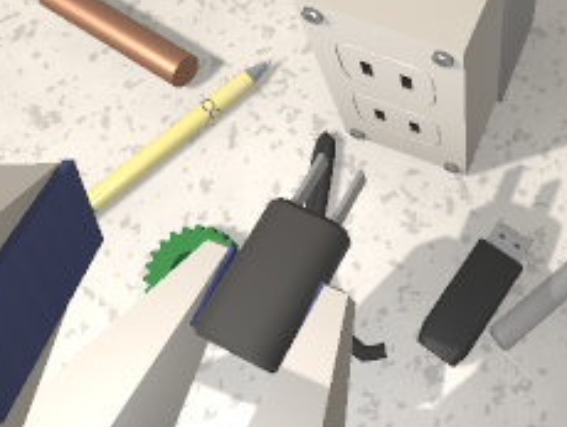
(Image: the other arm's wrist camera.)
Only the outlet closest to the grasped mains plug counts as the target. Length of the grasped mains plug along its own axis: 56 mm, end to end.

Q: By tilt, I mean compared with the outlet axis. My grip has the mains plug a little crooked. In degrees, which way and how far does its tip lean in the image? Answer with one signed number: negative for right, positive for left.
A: -5°
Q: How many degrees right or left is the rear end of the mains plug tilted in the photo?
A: 5° left.
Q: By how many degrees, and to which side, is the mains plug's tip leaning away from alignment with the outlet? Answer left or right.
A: 5 degrees, right
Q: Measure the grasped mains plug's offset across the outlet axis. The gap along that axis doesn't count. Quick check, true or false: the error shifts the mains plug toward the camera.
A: False
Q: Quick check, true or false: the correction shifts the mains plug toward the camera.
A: True
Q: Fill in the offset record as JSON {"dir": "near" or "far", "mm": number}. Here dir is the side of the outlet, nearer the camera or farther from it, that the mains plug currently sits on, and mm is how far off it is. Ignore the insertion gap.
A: {"dir": "far", "mm": 4}
